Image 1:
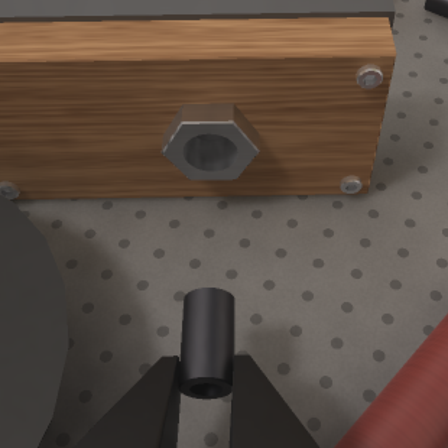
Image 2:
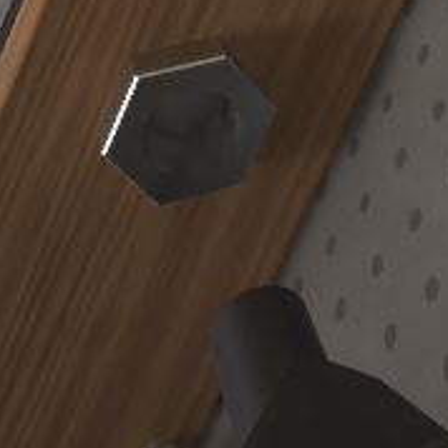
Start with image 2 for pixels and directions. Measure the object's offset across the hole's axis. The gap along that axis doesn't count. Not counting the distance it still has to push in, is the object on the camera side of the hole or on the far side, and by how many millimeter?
On the camera side, 1.4 mm.

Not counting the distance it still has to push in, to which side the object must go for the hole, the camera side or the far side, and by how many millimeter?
To the far side, 1.4 mm.
